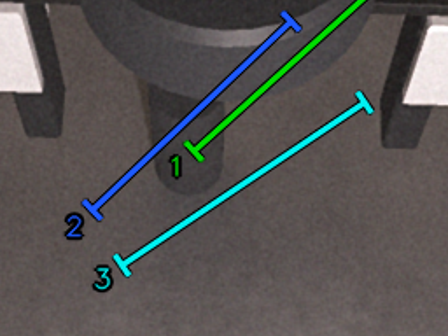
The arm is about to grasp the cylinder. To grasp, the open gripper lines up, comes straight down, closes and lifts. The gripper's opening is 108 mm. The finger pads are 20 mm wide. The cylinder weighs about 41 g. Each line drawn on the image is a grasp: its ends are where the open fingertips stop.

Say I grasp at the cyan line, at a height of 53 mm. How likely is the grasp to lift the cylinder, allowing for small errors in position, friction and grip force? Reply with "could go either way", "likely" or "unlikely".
unlikely
